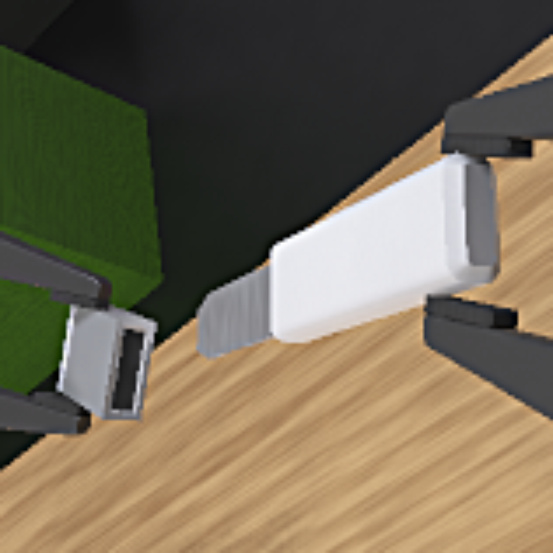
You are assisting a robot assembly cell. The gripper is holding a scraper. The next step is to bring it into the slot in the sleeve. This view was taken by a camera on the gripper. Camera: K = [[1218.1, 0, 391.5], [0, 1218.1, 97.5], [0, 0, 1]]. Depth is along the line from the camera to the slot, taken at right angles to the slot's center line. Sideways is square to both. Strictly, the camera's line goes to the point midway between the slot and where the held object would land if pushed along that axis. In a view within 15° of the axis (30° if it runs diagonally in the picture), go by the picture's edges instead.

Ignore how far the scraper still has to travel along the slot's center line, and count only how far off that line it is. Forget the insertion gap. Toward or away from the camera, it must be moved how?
Toward the camera

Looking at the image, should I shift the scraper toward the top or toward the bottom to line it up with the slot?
Shift it toward the bottom of the image.

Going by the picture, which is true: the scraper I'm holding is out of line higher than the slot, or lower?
higher

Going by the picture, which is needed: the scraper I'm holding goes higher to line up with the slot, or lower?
lower

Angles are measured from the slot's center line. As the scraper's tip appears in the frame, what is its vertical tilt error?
Tip tilted down

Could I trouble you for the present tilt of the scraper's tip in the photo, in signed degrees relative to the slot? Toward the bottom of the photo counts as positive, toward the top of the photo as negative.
+13°

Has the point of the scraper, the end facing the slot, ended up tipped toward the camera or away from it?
Away from it

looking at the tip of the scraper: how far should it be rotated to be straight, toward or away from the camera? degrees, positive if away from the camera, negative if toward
-9°
